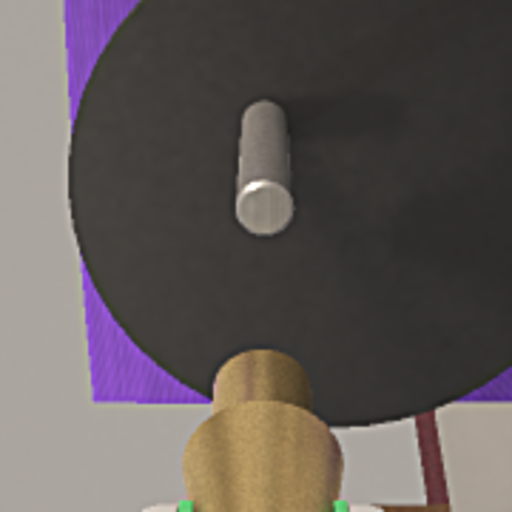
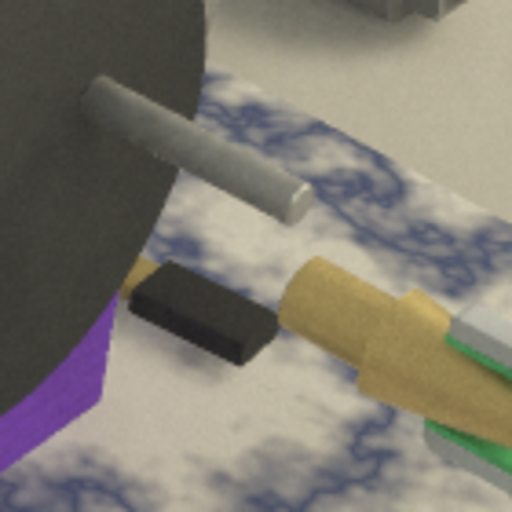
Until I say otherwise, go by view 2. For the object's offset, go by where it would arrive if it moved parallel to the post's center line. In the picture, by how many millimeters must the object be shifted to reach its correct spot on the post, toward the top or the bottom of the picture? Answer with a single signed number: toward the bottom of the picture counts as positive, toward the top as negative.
-13 mm
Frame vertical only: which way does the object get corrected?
Toward the top
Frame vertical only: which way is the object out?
Toward the bottom
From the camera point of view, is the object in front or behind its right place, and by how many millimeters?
In front, 18 mm
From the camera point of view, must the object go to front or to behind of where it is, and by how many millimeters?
To behind, 18 mm
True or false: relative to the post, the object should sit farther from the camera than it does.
True
